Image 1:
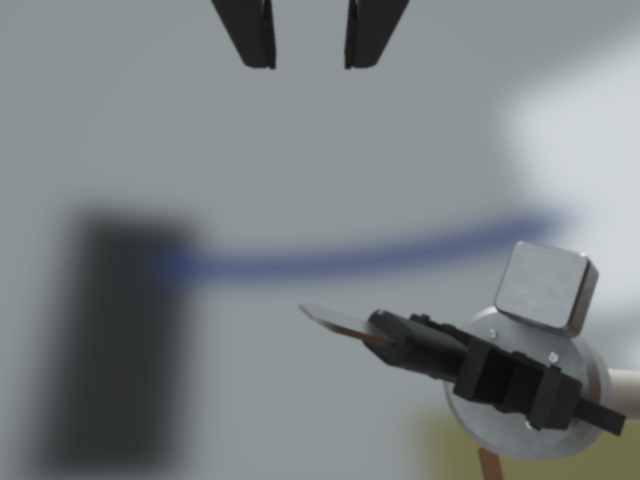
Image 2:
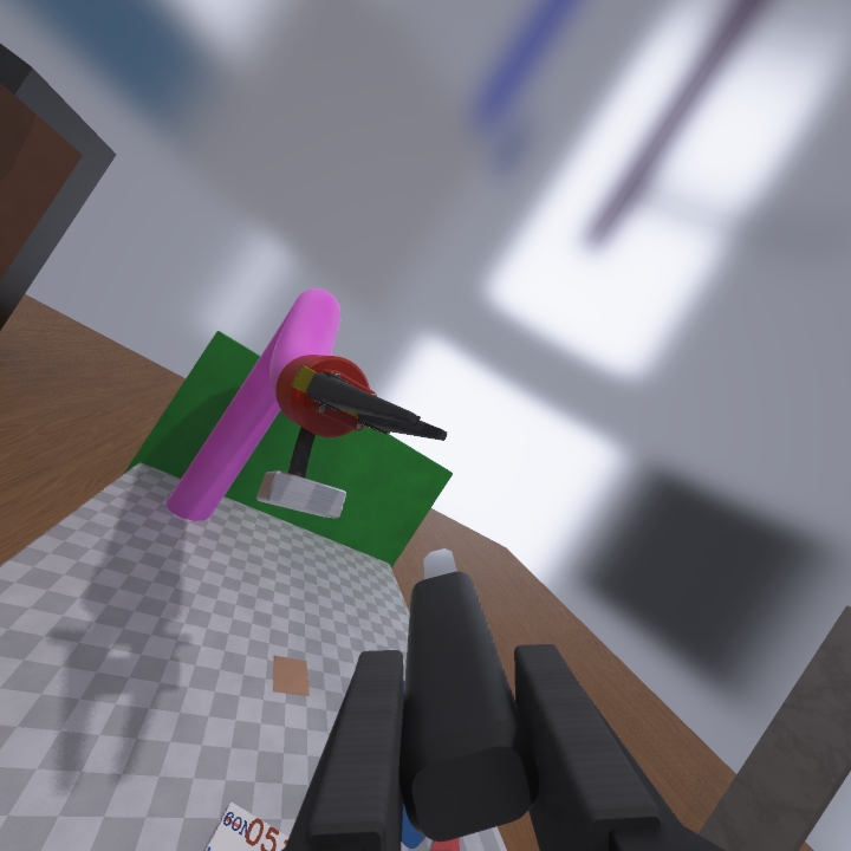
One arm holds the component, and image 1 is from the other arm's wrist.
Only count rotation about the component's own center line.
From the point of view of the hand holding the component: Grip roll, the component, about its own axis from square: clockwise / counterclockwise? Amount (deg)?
counterclockwise, 12.6°
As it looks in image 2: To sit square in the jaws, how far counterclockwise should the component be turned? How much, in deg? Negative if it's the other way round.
-12.6
